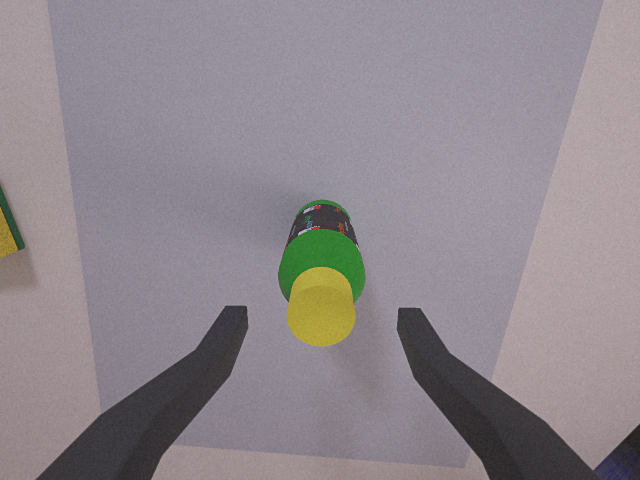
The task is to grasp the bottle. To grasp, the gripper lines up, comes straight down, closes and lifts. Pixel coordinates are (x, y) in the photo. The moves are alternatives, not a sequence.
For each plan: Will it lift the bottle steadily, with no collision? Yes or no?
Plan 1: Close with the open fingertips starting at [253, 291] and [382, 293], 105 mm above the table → Yes
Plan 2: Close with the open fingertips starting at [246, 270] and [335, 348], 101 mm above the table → No
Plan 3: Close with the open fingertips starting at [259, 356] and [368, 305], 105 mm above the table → No
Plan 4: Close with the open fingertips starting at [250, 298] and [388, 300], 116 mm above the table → Yes
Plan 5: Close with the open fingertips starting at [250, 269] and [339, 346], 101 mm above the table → No
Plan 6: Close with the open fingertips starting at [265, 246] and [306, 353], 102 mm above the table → No
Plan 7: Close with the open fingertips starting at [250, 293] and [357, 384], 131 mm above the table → No
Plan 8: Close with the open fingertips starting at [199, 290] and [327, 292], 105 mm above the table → No
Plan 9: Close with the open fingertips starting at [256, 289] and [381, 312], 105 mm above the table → Yes
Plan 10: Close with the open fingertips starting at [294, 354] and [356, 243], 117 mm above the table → Yes
